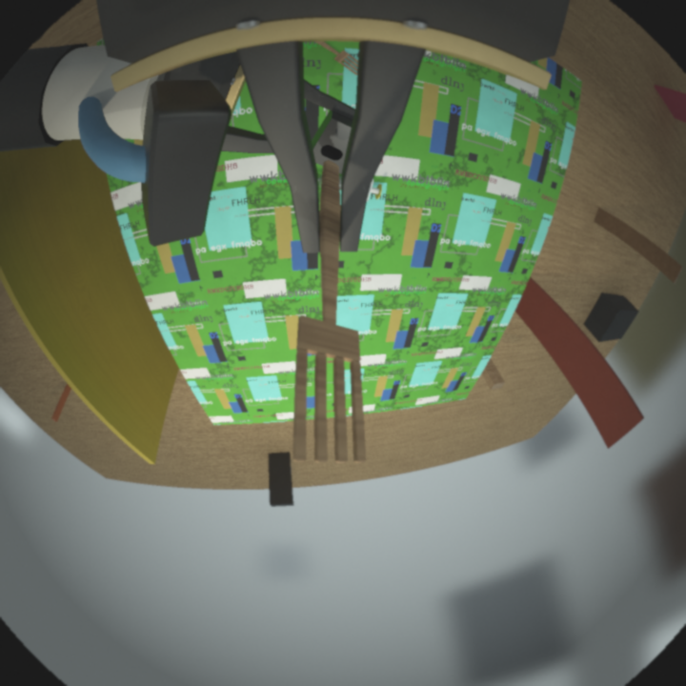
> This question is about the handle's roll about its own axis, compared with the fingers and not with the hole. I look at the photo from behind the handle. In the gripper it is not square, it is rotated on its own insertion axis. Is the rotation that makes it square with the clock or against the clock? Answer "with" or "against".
against
